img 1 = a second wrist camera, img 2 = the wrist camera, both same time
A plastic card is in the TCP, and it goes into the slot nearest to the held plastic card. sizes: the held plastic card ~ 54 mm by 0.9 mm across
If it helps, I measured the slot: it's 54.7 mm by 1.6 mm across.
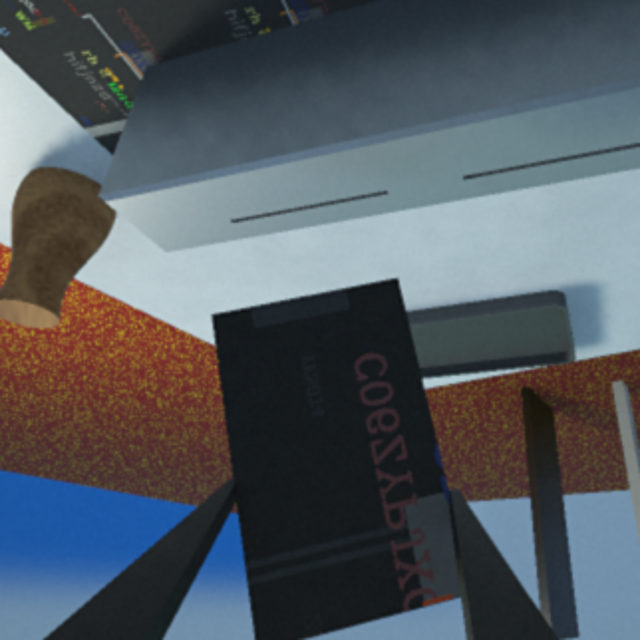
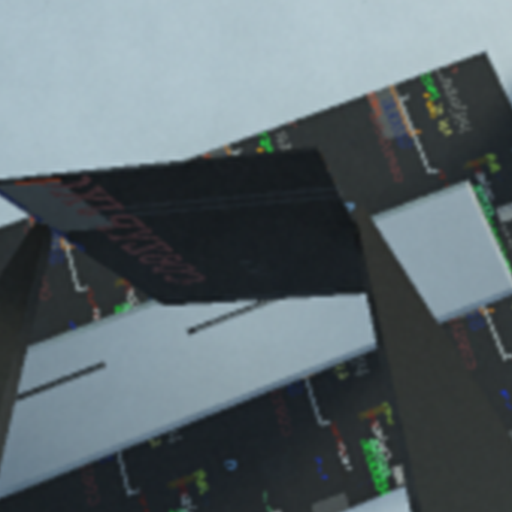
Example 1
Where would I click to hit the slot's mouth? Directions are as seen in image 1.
(306, 207)
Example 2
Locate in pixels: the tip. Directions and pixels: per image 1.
(306, 295)
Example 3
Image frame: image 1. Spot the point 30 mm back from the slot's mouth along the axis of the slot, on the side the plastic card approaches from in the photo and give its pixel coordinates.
(295, 288)
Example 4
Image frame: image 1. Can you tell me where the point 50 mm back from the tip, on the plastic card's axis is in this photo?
(339, 472)
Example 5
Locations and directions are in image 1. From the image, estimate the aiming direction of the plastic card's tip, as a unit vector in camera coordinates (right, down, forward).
[-0.22, -0.94, 0.27]
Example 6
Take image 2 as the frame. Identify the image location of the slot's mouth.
(281, 296)
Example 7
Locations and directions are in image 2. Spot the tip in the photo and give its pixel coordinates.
(271, 298)
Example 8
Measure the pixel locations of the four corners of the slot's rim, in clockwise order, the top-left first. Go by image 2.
(189, 328), (369, 259), (371, 264), (191, 334)
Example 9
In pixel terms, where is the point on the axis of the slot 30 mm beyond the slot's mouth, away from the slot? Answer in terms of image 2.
(286, 292)
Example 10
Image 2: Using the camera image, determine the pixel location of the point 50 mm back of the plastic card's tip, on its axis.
(211, 236)
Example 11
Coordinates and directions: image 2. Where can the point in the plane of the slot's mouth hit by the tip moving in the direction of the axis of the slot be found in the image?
(268, 301)
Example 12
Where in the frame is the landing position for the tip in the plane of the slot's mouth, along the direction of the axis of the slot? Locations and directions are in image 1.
(317, 205)
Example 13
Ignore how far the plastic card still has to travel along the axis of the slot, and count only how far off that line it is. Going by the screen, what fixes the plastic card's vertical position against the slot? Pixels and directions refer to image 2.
Bring it higher
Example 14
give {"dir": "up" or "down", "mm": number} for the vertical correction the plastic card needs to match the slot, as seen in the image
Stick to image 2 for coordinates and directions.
{"dir": "up", "mm": 1.4}
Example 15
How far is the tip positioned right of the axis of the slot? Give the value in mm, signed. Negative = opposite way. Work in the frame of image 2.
-3.6
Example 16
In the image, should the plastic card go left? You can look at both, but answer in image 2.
No
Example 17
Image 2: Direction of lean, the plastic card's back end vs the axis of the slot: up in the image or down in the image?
up
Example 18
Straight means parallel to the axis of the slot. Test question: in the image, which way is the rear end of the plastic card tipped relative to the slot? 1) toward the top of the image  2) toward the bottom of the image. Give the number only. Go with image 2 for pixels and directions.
1
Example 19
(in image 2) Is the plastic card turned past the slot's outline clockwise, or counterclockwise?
clockwise
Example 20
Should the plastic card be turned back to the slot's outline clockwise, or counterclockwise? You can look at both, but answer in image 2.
counterclockwise
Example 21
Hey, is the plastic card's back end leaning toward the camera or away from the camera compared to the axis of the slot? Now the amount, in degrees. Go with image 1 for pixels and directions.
away, 9°
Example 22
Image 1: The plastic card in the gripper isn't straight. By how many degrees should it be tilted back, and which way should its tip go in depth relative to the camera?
9°, tip away from the camera
